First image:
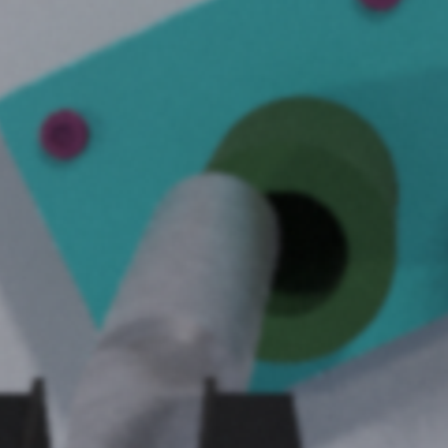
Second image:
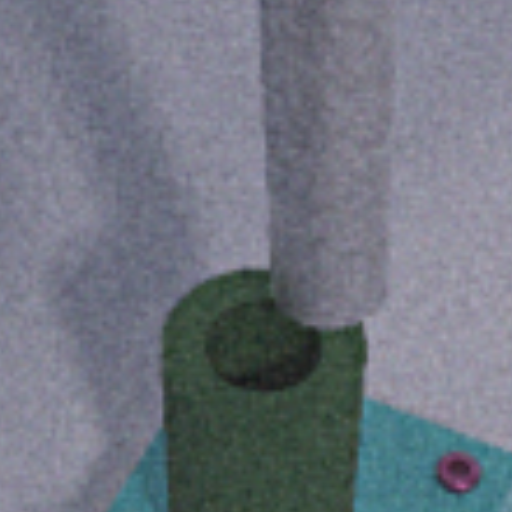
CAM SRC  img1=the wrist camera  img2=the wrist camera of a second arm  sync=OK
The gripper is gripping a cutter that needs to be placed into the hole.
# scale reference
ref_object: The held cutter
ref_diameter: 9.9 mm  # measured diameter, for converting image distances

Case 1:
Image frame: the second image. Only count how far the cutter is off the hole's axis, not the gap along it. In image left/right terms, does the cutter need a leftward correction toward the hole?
Yes
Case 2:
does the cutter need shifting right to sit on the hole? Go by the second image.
no
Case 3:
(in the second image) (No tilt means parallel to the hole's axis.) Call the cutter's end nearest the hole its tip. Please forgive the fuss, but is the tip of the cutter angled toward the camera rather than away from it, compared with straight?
Yes
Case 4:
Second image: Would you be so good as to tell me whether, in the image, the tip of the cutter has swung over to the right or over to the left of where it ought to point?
It has swung 3° over to the right.
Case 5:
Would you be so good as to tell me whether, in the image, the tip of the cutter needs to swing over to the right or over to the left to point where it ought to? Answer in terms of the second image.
It needs to swing 3° over to the left.
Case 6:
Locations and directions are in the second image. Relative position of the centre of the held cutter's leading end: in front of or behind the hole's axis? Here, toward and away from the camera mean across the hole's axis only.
behind
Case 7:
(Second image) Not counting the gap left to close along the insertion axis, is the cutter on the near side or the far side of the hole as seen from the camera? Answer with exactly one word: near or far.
far
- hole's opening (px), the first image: [284, 253]
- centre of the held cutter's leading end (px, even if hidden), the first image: [214, 234]
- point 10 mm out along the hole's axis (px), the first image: [277, 277]
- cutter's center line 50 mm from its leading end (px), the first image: [145, 443]
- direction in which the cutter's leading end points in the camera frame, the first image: [0.00, -0.19, 0.98]
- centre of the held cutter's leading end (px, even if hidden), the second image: [330, 292]
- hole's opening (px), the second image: [263, 345]
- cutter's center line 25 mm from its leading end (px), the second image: [327, 56]
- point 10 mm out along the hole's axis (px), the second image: [265, 267]
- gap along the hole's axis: 5.4 mm
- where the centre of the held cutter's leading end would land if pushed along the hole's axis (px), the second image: [327, 333]
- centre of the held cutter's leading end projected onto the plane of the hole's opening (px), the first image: [220, 222]
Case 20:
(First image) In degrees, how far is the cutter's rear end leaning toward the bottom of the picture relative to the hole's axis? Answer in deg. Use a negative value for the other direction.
4
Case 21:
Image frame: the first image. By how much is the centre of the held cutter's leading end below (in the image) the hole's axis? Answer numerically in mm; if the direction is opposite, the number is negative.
-2.5
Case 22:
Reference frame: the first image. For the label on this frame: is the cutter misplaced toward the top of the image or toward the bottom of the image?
Top
